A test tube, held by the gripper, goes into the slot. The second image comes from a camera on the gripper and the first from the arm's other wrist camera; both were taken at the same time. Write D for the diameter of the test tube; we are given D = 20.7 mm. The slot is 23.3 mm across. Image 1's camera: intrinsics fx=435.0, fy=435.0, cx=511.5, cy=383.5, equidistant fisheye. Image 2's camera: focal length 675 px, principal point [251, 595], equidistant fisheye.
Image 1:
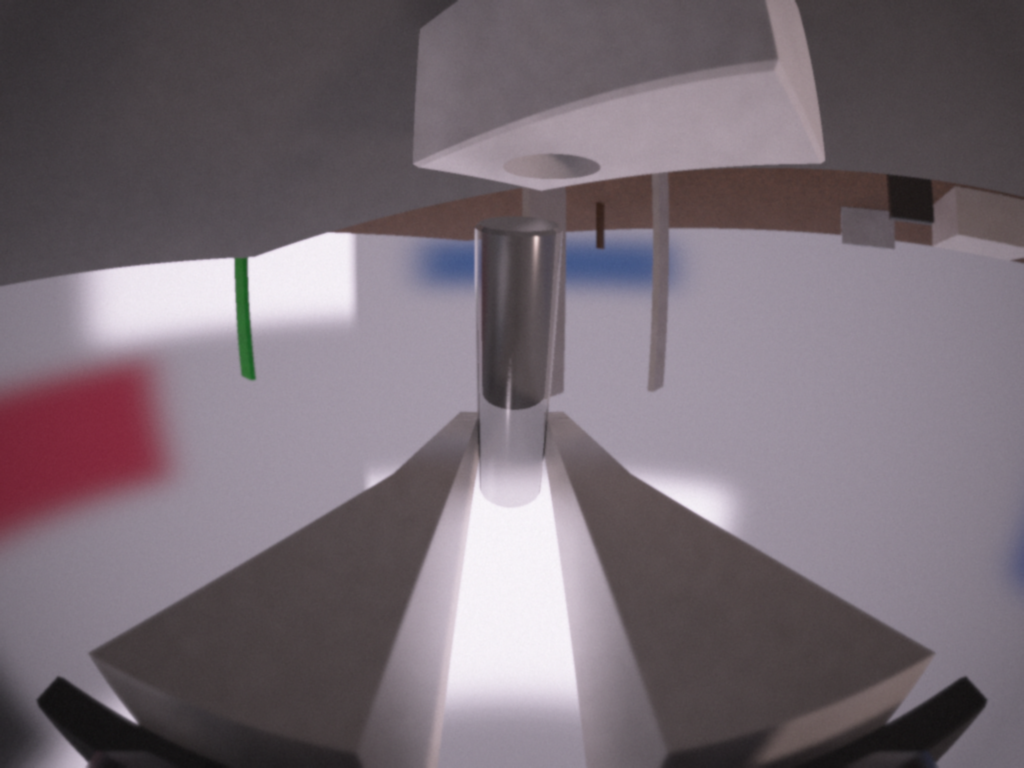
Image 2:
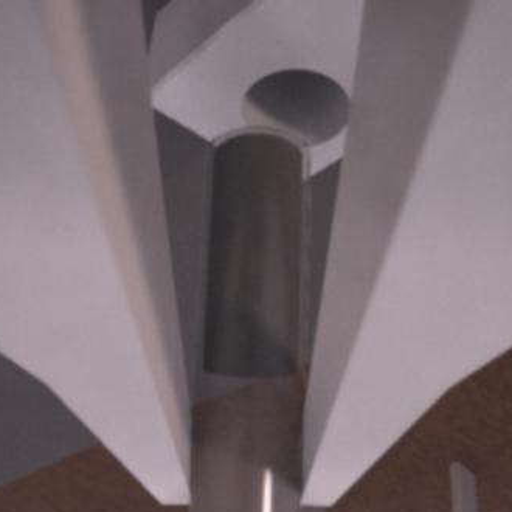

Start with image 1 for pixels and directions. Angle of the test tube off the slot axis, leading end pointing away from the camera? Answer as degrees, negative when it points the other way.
-19

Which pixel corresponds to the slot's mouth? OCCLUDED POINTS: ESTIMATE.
[551, 167]

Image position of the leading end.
[519, 223]

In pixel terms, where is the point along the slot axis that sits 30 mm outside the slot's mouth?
[552, 289]

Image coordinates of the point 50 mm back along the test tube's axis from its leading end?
[513, 399]

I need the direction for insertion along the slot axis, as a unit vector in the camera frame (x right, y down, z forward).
[0.00, -0.97, -0.22]

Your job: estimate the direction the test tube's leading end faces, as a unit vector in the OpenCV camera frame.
[0.03, -0.85, -0.53]

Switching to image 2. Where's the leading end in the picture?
[258, 148]

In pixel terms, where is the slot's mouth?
[296, 110]

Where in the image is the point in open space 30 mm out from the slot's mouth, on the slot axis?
[300, 204]

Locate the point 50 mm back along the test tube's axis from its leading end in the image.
[249, 383]

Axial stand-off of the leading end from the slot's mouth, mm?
14.1 mm

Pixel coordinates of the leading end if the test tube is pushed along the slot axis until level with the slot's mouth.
[258, 108]

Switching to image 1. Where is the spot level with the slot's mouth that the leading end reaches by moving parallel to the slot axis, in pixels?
[518, 166]
